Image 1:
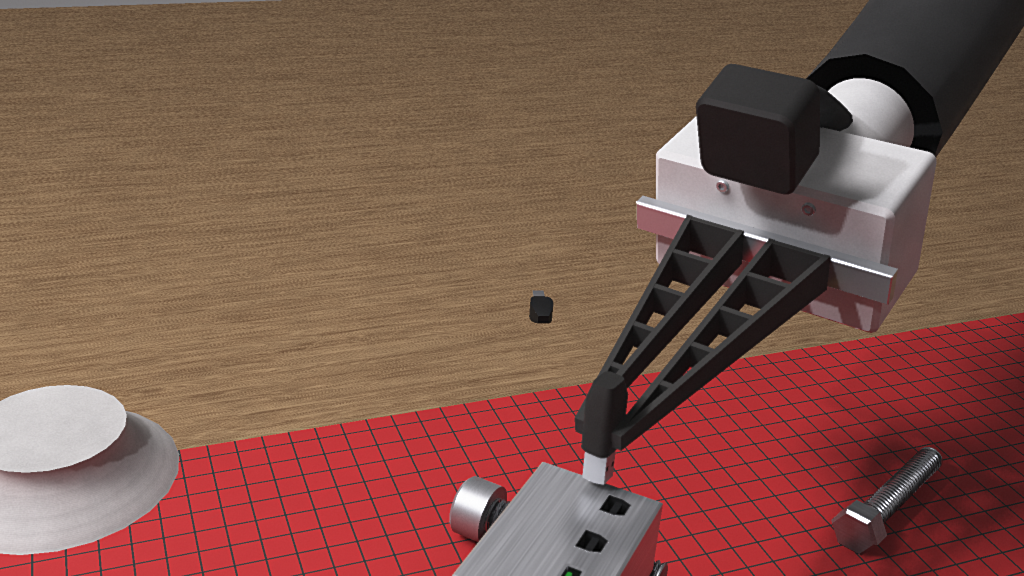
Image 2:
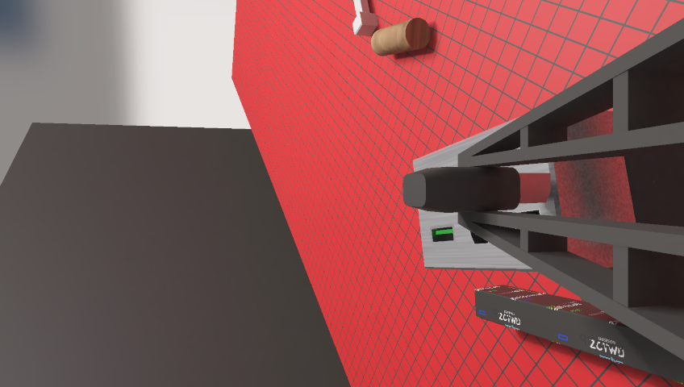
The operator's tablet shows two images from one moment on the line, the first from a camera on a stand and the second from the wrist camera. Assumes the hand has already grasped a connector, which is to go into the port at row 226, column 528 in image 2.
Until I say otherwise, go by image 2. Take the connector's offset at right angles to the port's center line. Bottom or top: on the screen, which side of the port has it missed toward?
top
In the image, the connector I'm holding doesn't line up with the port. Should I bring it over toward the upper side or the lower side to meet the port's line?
lower
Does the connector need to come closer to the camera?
No.
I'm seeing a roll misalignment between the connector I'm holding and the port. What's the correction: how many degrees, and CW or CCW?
9° CCW
